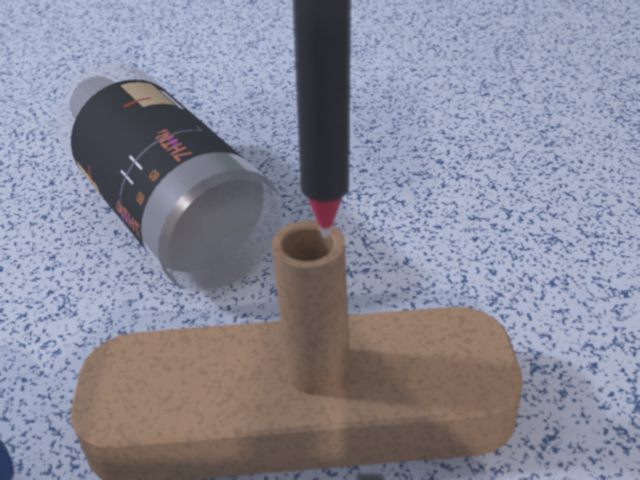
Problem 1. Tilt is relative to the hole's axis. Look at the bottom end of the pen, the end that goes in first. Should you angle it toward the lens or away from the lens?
toward
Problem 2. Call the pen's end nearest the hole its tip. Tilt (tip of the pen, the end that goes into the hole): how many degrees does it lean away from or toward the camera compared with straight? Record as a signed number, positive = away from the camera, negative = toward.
3°
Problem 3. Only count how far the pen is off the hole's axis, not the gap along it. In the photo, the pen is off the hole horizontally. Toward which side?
The right side
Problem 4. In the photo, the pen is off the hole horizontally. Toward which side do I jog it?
The left side
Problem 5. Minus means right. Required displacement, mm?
4 mm
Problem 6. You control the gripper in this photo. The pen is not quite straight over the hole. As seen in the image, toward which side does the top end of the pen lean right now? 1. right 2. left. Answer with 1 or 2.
1
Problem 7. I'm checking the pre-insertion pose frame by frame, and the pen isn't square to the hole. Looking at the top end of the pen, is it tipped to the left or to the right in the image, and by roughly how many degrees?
To the right, about 2°
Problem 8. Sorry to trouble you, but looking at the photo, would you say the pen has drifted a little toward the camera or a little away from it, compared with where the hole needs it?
toward
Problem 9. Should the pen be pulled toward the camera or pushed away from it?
pushed
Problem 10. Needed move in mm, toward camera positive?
-1 mm
